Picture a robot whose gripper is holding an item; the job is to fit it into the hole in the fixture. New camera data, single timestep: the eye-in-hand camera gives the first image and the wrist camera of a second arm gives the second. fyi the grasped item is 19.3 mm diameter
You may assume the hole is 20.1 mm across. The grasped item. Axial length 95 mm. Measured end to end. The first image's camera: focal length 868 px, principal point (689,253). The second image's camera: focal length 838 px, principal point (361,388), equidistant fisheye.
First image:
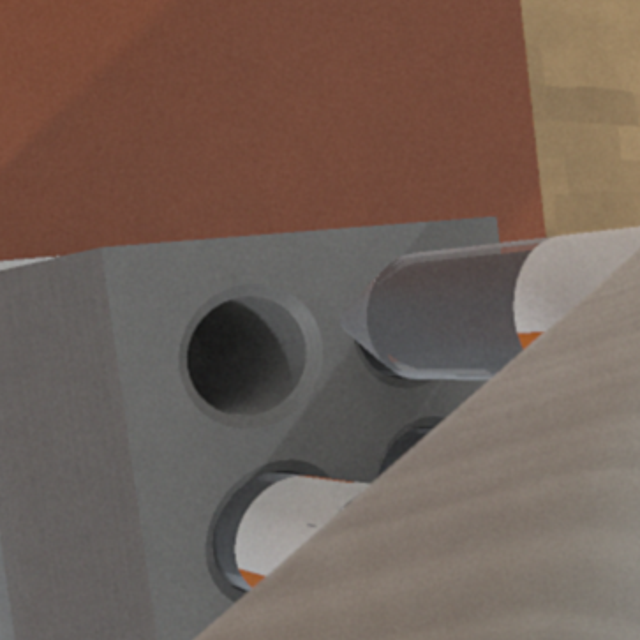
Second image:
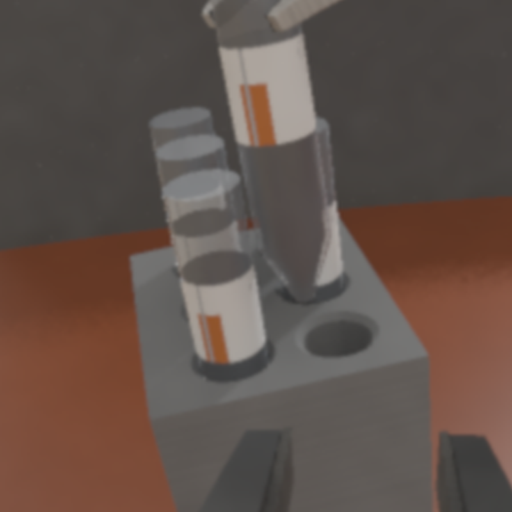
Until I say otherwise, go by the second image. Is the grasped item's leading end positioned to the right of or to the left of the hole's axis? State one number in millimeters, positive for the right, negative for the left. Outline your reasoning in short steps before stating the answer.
Tip at (304,297), hole at (337,333)
Gap along the axis ≈ 16.2 mm
Pushed straight in, it lands at (311,347)
Its miss has a component of 27.5 px to the left
Scale that way ≈ 3.56 px/mm
Offset = 27.5 / 3.56 = 7.7 mm
Answer: -7.7
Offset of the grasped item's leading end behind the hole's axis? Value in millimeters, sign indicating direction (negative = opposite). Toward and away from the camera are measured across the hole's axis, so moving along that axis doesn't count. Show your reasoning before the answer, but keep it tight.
The second image: tip at (304,297), hole at (337,333)
The first image: tip at (353,319), hole at (255,355)
Let g be the gap along the axis, d the offset away from the second image's camera, and s the offset to the right in the second image
s ≈ -7.7 mm
In the second image it looks 10.4 mm out along the axis: 0.84 g + 0.54 d + 0.01 s = 10.4
In the first image it looks -5.5 mm across the axis (down is positive): 1.0 d - 0.02 s = -5.5
Solving: g = 16.1 mm, d = -5.7 mm
Answer: -5.7
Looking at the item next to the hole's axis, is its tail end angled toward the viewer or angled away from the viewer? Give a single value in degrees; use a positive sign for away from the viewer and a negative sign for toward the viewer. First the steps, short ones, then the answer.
Tip at (304,297)
50 mm back along its center line: (274,121)
If it were straight, that would be at (283,120)
The difference has a component of 0.4 px away from the viewer
At about 1.27 px/mm, that's 0.4 / 1.27 = 0.3 mm
Its tail end leans asin(0.3 / 50) = 0° that way
Answer: 0
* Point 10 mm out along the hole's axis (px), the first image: (286,354)
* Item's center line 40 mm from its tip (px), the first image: (527,310)
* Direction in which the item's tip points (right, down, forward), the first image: [-0.82, 0.07, 0.57]
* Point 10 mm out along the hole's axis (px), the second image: (334,303)
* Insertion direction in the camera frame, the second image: [0.07, 0.80, 0.60]
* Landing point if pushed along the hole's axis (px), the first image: (301,322)
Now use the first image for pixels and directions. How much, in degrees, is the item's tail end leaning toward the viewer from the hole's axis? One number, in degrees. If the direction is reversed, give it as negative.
-2
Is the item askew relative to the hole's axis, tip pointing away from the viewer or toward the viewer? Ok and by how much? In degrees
Toward, 2°
